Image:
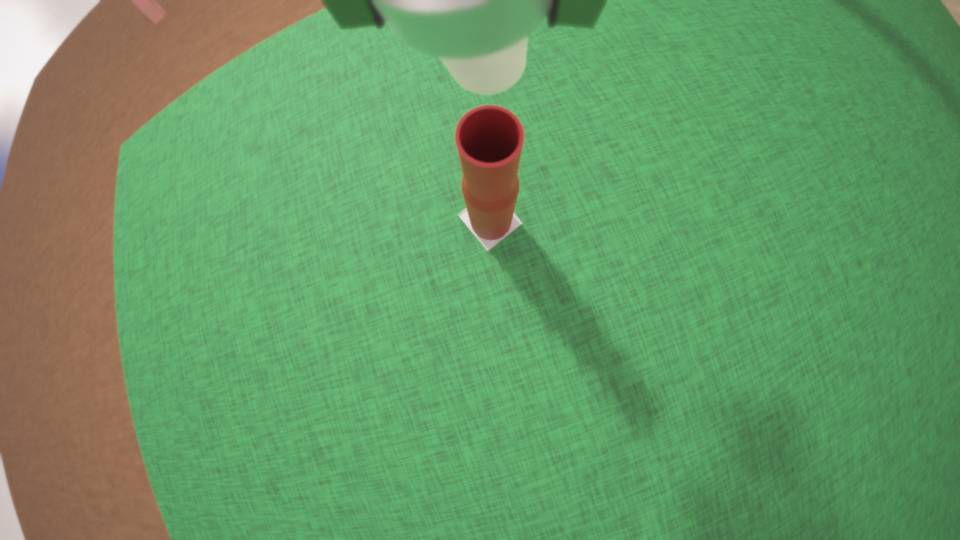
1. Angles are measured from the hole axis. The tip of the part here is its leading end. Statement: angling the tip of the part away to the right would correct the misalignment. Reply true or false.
false
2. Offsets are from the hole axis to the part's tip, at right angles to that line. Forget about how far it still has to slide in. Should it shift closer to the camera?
No
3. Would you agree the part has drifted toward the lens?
Yes
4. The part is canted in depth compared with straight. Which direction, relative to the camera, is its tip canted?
Away from the camera
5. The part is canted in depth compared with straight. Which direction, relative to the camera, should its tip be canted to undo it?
Toward the camera
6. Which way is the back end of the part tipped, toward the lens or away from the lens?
Toward the lens
